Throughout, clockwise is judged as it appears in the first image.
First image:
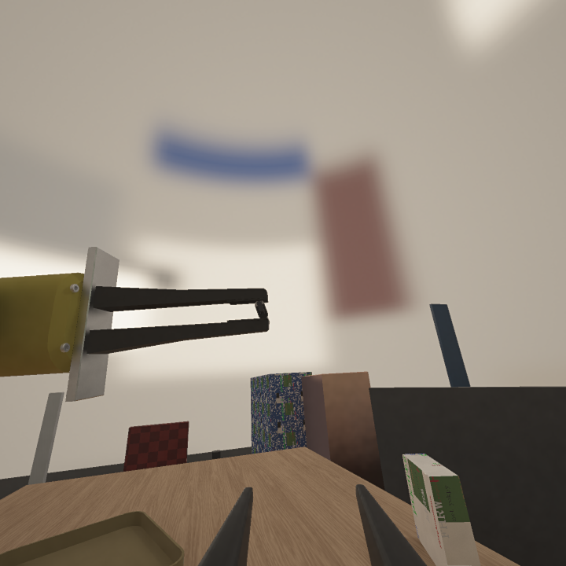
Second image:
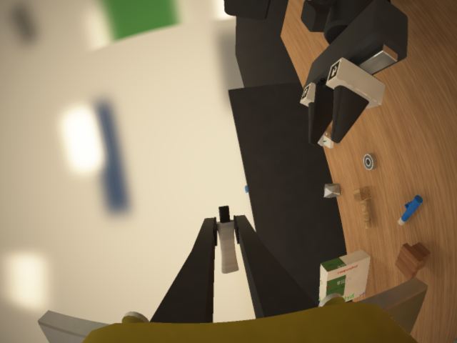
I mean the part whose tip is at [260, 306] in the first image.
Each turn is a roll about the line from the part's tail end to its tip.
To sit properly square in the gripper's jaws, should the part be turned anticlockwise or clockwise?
clockwise

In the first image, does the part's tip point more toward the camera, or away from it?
toward
